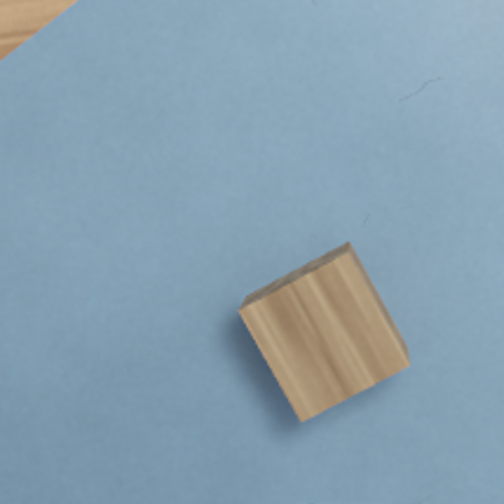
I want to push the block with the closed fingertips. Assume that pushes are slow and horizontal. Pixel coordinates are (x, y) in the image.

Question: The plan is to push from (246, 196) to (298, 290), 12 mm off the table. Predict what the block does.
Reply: It slides along with almost no turn.
